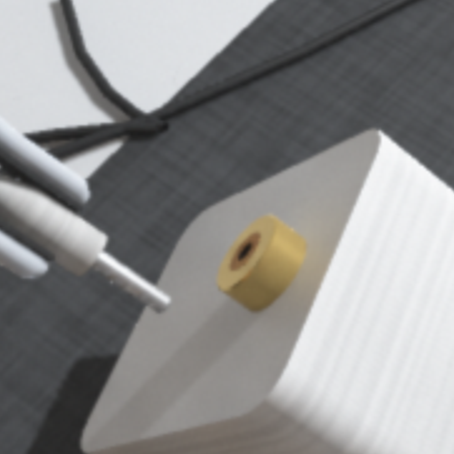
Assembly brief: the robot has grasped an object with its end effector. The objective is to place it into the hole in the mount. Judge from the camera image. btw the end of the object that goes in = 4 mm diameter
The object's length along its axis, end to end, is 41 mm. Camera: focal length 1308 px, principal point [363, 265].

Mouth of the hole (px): [245, 251]
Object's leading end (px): [166, 306]
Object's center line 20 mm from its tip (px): [83, 250]
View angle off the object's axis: 72°
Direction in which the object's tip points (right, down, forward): [0.73, 0.55, 0.41]
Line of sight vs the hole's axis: 70°
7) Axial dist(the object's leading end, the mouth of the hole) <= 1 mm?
No
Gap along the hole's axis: 6.8 mm
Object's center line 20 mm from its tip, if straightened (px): [83, 250]
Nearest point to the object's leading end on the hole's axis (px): [218, 232]
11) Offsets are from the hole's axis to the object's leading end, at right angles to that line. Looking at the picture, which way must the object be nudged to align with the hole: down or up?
Up
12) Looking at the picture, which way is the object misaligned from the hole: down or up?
Down
